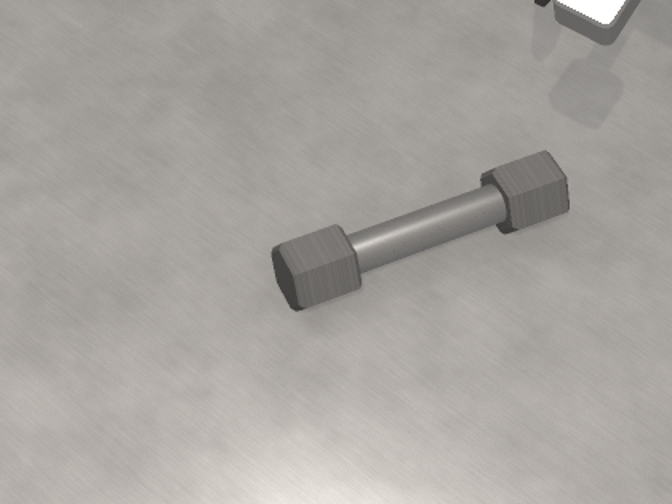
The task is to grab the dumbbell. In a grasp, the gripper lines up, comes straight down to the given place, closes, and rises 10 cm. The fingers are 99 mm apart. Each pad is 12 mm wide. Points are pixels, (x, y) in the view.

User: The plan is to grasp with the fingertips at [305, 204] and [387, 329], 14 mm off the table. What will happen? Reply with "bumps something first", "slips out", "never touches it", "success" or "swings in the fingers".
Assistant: swings in the fingers
